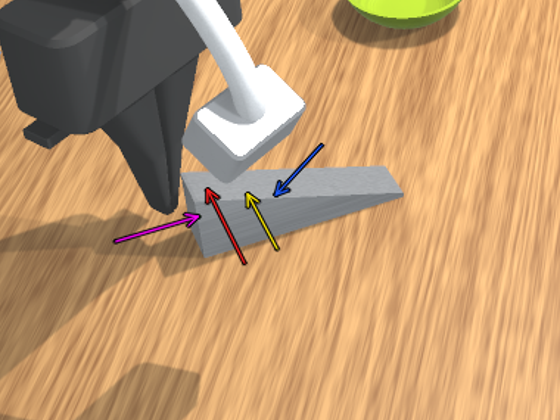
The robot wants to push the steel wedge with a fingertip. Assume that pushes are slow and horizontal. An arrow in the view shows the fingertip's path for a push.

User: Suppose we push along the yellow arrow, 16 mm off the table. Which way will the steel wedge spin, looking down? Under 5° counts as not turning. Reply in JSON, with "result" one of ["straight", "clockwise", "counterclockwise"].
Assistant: {"result": "clockwise"}
